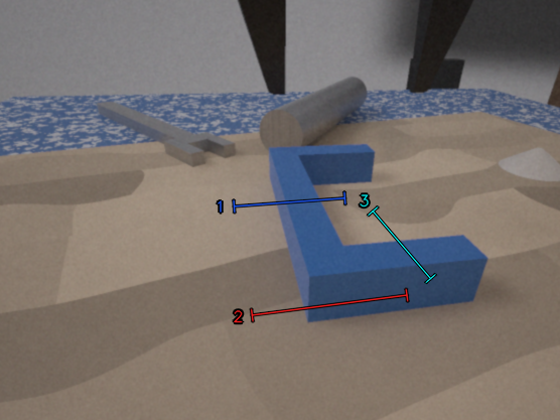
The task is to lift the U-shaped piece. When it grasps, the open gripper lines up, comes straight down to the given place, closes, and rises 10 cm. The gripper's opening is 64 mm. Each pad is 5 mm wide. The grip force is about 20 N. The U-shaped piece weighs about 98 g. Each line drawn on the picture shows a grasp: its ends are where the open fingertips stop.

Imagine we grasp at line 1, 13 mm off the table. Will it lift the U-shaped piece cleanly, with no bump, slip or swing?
Yes.
